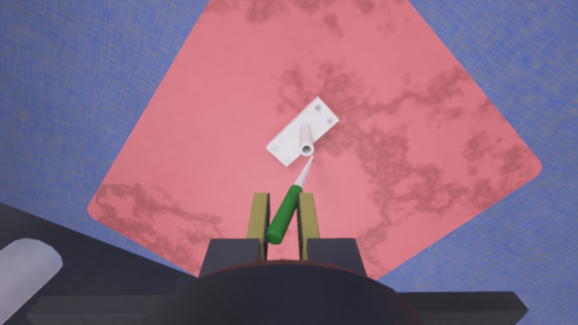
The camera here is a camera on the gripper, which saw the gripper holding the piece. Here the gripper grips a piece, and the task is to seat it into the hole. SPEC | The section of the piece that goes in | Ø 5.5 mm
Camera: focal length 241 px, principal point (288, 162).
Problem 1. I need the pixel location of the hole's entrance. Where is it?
(306, 149)
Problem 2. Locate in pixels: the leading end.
(312, 156)
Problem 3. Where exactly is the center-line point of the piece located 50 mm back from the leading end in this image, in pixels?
(294, 194)
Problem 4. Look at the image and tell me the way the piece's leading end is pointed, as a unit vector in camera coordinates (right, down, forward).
[0.27, -0.41, 0.87]
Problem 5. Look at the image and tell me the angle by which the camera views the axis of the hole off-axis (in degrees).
22°
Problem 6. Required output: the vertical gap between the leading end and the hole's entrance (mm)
1.7 mm
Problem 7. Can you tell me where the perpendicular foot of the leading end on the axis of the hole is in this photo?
(306, 150)
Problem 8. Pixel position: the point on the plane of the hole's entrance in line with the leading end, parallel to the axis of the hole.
(312, 155)
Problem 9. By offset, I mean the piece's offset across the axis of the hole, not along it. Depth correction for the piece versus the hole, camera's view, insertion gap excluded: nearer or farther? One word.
nearer
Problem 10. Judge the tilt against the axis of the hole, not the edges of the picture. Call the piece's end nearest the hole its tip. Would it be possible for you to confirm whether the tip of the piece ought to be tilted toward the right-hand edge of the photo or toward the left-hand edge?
It ought to be tilted toward the left-hand edge.
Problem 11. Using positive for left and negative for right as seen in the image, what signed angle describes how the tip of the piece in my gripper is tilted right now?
-13°
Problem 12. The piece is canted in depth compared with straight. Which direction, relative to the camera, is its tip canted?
Away from the camera
